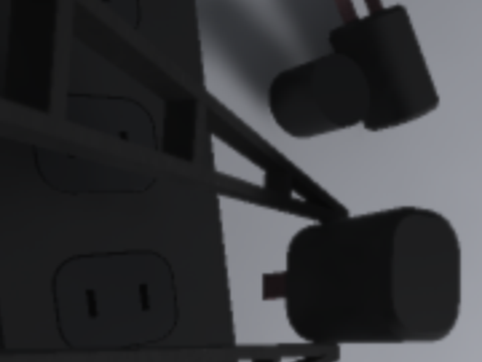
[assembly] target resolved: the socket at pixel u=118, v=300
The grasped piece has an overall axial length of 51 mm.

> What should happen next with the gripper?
Swing the grasped piece's back end 2 degrees toward the bottom of the picture, pivoting on its tip. Twist it 10 degrees anticlockwise, as seen from its back end. Shift the grasped piece 1.5 mm toward the bottom of the picture and 30.5 mm nearer to the camera. Then slide it straight in.

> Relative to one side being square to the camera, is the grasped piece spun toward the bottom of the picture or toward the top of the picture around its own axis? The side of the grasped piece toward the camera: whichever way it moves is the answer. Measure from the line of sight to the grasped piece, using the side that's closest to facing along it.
Up
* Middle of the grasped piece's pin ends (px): (286, 289)
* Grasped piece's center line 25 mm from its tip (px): (348, 282)
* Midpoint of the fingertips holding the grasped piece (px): (336, 284)
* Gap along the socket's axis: 26.3 mm
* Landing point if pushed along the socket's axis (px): (232, 291)
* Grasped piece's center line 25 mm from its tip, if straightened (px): (348, 287)
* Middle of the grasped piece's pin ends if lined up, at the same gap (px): (168, 299)
